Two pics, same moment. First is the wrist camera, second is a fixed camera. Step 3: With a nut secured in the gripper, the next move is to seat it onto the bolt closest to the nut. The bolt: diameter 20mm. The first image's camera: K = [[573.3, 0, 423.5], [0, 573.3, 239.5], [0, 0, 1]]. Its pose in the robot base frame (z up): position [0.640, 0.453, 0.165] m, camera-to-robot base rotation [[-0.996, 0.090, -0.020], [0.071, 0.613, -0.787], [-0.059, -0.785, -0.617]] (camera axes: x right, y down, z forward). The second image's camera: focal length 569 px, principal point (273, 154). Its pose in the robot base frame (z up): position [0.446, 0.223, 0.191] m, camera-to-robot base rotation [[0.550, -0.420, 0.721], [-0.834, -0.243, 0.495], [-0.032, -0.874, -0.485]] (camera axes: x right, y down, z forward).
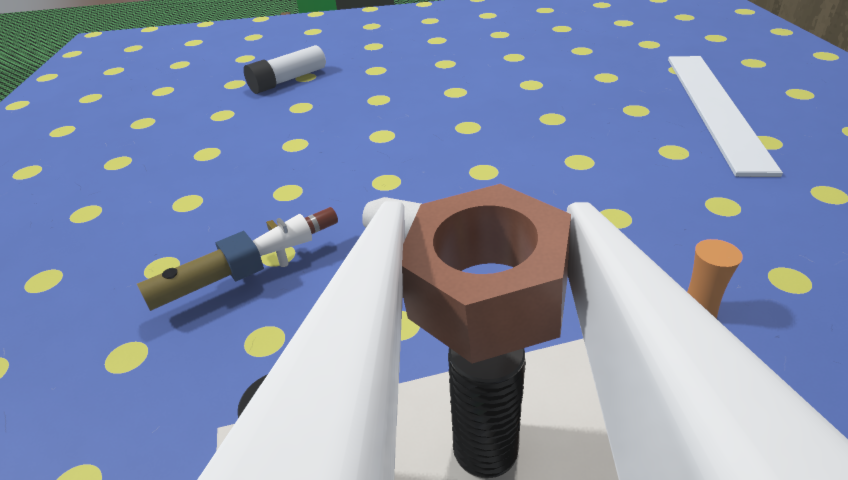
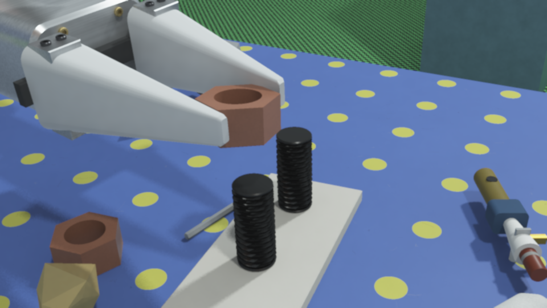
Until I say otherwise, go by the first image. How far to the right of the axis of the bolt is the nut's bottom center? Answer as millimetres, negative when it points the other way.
0
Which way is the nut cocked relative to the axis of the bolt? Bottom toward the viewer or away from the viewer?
away
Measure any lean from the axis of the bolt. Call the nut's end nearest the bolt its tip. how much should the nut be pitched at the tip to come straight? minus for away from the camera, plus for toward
+3°
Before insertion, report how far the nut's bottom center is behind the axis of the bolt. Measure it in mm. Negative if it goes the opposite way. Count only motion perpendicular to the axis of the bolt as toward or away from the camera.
-6
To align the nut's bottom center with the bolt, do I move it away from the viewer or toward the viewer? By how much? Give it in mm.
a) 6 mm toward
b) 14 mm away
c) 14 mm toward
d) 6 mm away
d
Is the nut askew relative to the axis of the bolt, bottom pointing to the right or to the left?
right
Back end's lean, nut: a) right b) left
b
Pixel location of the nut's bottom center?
(489, 296)
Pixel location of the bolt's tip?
(486, 350)
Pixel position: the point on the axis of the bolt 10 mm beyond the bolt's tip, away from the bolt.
(487, 322)
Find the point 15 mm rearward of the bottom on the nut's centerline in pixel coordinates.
(485, 244)
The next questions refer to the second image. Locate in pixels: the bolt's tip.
(252, 183)
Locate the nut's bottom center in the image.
(239, 132)
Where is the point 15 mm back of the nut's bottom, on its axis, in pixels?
(238, 100)
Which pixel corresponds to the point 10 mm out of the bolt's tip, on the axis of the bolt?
(251, 164)
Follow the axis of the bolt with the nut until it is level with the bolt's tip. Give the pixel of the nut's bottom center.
(242, 179)
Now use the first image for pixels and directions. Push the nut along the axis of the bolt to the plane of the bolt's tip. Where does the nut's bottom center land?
(488, 368)
